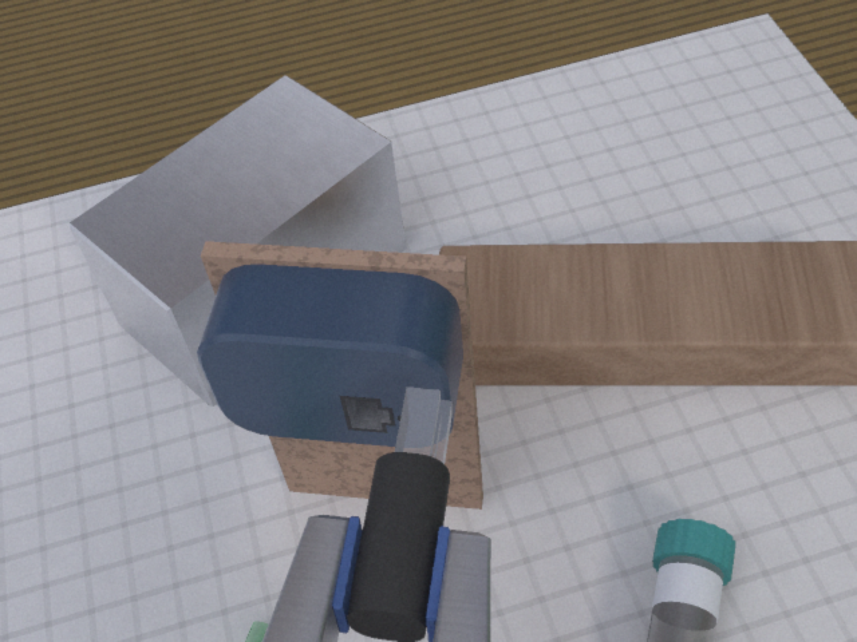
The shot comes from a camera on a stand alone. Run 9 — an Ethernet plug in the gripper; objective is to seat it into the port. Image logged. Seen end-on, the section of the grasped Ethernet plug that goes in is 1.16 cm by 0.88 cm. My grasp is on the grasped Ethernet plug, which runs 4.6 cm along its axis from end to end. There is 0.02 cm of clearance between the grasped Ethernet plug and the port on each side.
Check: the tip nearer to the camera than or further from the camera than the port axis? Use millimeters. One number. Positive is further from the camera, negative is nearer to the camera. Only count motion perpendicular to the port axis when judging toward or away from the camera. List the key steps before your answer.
Tip at (424, 403), port at (363, 414)
Gap along the axis ≈ 7.9 mm
Pushed straight in, it lands at (430, 371)
Its miss has a component of 54.8 px nearer to the camera
Scale that way ≈ 2.53 px/mm
Offset = 54.8 / 2.53 = 21.7 mm
Answer: -21.7

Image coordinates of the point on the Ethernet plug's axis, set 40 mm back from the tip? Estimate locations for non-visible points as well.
(391, 595)

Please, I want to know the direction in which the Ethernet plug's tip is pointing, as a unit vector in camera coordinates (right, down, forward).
[0.14, -0.79, 0.59]

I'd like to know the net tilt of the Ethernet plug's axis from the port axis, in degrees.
0 degrees
